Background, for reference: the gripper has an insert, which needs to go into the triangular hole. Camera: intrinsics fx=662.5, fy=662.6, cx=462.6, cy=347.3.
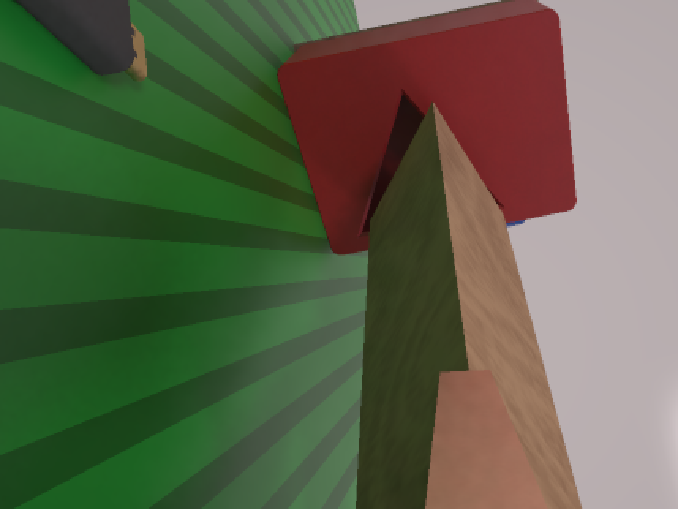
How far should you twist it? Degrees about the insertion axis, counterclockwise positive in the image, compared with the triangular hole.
+9
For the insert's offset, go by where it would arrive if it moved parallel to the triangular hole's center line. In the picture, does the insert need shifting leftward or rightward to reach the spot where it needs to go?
It needs shifting leftward.
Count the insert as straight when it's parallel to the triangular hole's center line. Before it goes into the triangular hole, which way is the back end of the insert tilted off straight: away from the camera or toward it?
The back end is tilted 8° away from the camera.
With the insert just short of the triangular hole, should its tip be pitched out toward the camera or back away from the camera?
Back away from the camera
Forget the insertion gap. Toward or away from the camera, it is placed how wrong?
Too much toward the camera
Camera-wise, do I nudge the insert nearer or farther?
farther
